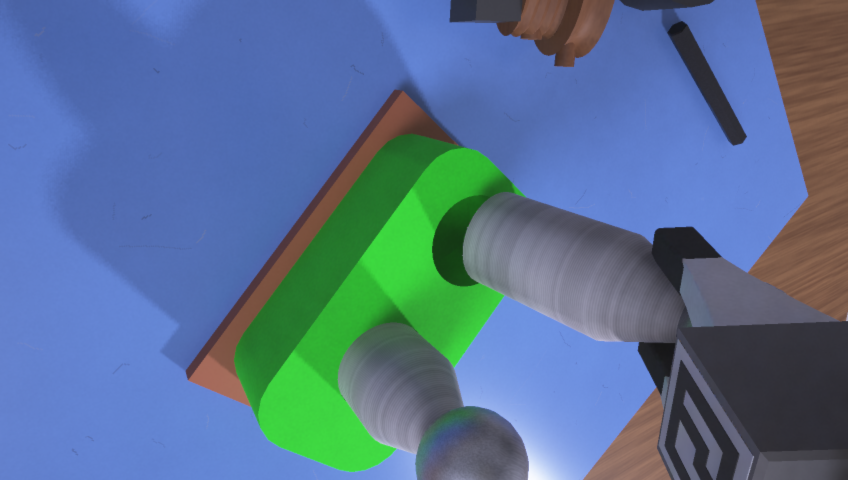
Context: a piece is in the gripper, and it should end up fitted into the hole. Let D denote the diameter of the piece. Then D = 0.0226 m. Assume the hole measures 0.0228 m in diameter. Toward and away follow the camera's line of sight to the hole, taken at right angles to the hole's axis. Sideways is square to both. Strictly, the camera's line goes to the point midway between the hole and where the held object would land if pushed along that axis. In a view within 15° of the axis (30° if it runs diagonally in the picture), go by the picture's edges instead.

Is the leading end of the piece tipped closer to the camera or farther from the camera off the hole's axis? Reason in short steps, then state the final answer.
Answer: If it were straight, the piece would be seen about 40° from end-on
It's seen about 53° from end-on
Its rear end leans 53 - 40 = 13° farther from the camera, so its leading end points closer to the camera
Answer: closer
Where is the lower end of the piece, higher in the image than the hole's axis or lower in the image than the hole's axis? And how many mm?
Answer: higher, 3.2 mm
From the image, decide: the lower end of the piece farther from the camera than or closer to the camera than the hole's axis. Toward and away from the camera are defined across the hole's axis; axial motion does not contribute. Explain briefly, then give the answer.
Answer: Leading end at (494, 237), hole at (473, 241)
Gap along the axis ≈ 2.8 mm
Pushed straight in, it lands at (488, 234)
Its miss has a component of 9.9 px farther from the camera
Scale that way ≈ 3.23 px/mm
Offset = 9.9 / 3.23 = 3.1 mm
Answer: farther
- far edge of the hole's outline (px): (505, 257)
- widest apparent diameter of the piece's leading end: 91 px
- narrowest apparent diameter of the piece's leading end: 54 px
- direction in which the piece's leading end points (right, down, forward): [-0.67, -0.30, 0.68]
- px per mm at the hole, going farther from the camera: 3.3
